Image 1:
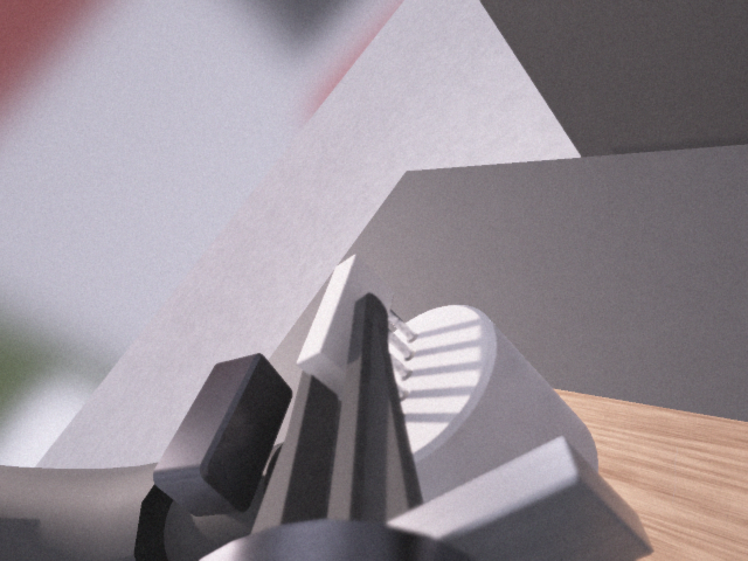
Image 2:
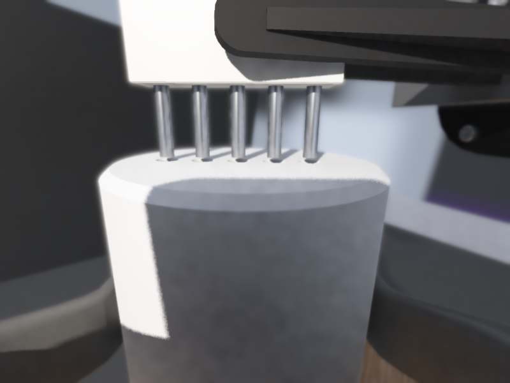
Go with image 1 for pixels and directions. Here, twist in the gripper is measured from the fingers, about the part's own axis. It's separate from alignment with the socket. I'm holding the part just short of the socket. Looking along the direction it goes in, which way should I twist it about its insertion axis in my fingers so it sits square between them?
Counterclockwise

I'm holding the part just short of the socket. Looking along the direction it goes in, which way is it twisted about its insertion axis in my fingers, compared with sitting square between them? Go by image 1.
Clockwise
